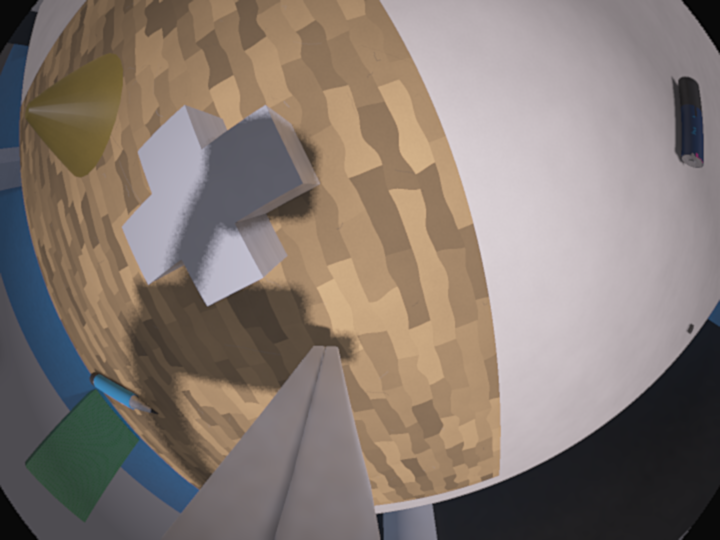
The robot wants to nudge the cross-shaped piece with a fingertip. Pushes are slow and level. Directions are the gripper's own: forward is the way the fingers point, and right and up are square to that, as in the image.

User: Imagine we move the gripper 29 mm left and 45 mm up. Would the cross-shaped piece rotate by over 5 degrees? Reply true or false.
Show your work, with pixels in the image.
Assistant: The push goes from (327, 359) to (243, 250).
In the image, it goes mostly up.
The center of mass is at (209, 203).
The push's line passes through the center of mass.
Pushing up, through the center of mass, slides it with almost no turn.
Answer: false
